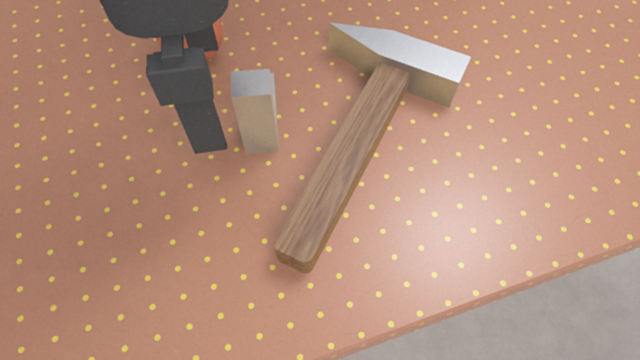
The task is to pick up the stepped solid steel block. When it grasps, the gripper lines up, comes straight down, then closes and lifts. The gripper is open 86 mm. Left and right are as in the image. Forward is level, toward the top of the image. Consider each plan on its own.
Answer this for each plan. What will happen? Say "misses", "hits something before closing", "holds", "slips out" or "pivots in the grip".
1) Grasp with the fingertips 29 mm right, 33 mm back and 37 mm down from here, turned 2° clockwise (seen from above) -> hits something before closing
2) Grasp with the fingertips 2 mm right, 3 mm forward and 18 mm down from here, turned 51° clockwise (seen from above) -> slips out
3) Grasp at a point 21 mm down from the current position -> misses
